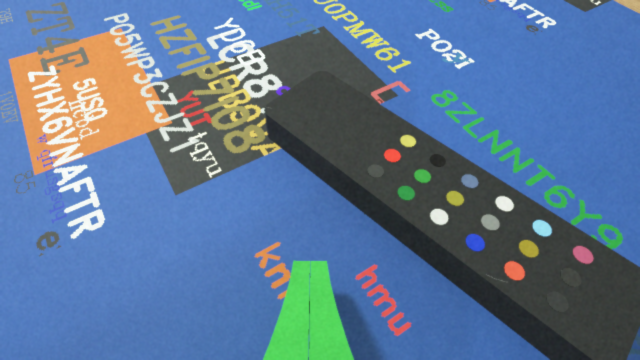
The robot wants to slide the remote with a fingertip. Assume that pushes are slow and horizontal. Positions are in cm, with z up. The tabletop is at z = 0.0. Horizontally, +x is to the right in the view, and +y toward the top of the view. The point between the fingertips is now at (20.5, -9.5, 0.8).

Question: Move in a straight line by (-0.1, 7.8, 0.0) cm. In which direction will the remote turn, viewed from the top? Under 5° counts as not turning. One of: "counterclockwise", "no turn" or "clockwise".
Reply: clockwise

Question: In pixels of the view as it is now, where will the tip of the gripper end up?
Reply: (310, 126)

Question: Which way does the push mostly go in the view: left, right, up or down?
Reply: up

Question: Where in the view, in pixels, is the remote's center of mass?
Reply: (424, 193)
